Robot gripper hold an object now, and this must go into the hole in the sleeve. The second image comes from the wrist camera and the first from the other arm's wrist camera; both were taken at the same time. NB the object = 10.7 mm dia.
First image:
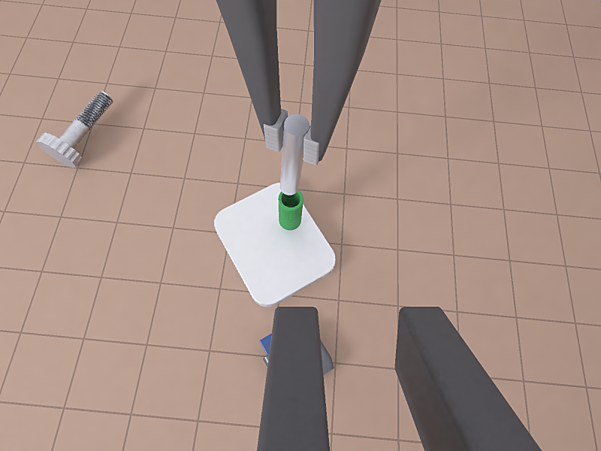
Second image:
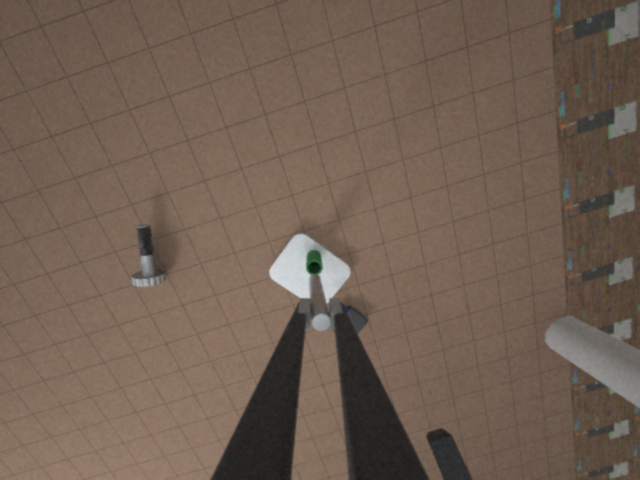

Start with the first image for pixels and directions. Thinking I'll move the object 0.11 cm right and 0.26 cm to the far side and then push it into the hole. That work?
Not yet. Swing the object's rear end 2.4° left, pivoting on its leading end. Then make that move, and push it straight in.
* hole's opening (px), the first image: x=290, y=198
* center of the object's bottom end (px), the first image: x=289, y=186
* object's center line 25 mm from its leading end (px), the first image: x=292, y=164
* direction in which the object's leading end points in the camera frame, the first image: [-0.08, 0.35, 0.93]
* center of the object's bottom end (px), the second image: x=314, y=279
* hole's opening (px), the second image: x=314, y=267
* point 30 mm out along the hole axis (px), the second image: x=314, y=281
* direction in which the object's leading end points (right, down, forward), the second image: [-0.09, -0.23, 0.97]
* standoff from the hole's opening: 2.11 cm
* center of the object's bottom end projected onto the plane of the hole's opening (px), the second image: x=314, y=270
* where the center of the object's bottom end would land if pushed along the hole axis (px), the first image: x=288, y=202
